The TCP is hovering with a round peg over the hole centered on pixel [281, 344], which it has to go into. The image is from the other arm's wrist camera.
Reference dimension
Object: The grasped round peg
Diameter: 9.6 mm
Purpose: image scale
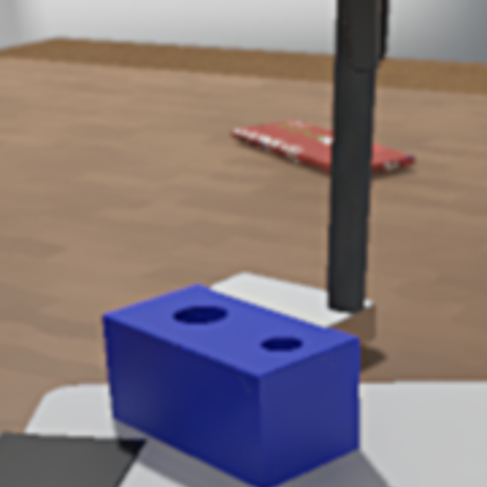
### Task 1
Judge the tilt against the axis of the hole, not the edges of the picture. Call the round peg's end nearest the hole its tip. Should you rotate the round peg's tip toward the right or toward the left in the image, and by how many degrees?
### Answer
Toward the right, 3°
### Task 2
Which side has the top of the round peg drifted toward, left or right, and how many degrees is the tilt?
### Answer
Right, 3°
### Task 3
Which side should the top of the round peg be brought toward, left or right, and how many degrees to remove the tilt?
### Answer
Left, 3°
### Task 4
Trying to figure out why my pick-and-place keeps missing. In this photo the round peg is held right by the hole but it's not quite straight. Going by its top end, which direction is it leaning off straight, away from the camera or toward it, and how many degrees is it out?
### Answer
Toward the camera, 4°
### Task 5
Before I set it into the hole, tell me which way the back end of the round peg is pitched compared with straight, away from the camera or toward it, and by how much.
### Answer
Toward the camera by 4°
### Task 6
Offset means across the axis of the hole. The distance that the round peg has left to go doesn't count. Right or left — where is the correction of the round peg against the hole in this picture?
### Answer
Left
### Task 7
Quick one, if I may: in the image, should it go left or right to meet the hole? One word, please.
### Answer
left
